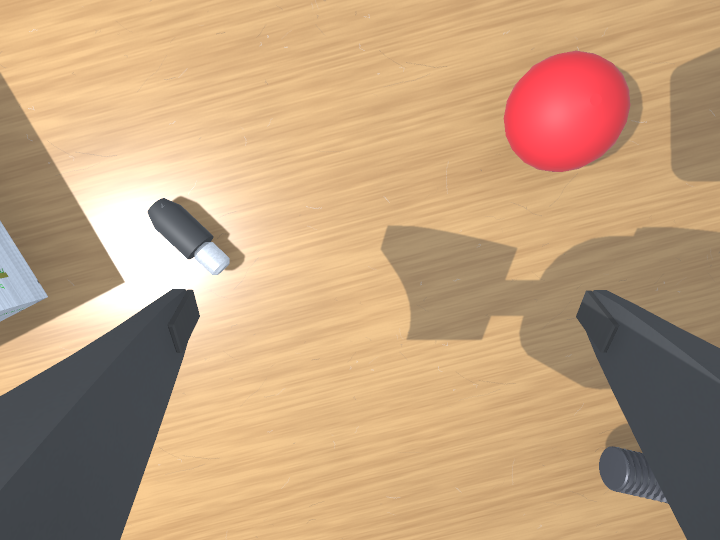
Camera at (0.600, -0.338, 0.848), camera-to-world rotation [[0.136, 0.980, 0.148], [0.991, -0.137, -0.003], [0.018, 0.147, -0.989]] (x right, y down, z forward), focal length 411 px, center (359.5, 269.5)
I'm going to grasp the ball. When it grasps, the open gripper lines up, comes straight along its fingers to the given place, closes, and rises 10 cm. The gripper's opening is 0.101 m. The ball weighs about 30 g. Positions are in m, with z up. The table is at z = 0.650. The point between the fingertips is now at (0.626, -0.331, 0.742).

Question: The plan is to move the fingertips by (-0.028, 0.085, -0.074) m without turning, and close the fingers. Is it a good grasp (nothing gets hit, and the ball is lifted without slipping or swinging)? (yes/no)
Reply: no

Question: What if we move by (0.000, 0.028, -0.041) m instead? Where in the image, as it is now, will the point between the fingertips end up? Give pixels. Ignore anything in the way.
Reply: (458, 265)

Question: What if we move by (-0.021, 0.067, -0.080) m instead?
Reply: (515, 196)

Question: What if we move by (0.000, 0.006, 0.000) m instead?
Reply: (411, 300)
